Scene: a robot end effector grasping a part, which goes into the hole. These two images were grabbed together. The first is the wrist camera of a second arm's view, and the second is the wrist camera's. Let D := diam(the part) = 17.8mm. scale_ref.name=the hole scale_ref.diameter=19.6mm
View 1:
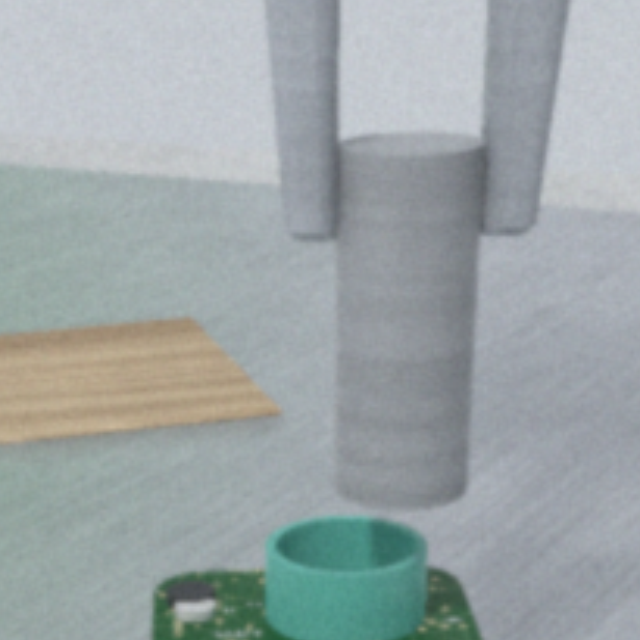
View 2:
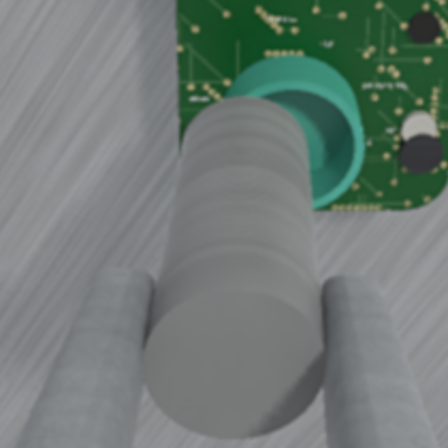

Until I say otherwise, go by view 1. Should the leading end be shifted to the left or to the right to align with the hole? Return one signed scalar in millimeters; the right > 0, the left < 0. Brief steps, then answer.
Leading end at (400,487), hole at (345,544)
Gap along the axis ≈ 9.6 mm
Pushed straight in, it lands at (398,553)
Its miss has a component of 53.0 px to the right
Scale that way ≈ 7.33 px/mm
Offset = 53.0 / 7.33 = 7.2 mm
So: -7.2
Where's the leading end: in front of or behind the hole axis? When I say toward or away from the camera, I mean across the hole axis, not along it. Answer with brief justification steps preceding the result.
View 1: leading end at (400,487), hole at (345,544)
View 2: leading end at (244,154), hole at (291,148)
Let g be the gap along the axis, d the offset away from view 1's camera, and s the offset to the right in view 1
s ≈ 7.2 mm
In view 1 it looks 7.6 mm out along the axis: 0.93 g + 0.37 d - 0.01 s = 7.6
In view 2 it looks 0.4 mm out along the axis: 0.46 g + 0.88 d - 0.16 s = 0.4
Solving: g = 9.5 mm, d = -3.2 mm
So: In front
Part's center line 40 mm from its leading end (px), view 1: (409,177)
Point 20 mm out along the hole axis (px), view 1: (347,404)
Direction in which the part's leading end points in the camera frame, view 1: [0.04, 0.88, 0.47]
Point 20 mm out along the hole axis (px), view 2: (294,218)
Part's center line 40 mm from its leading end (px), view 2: (236,339)
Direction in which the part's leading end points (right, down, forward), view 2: [-0.05, -0.34, 0.94]
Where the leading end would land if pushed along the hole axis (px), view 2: (246,124)
